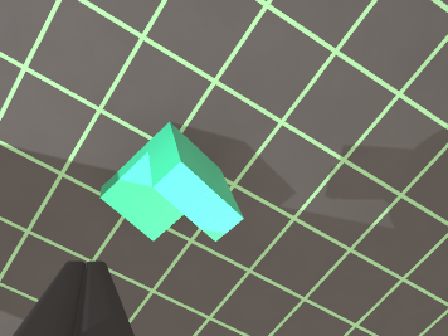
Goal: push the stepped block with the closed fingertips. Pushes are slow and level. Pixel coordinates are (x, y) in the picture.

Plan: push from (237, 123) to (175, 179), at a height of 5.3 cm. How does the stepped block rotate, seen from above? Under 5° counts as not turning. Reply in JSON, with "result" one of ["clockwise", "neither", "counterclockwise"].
{"result": "counterclockwise"}
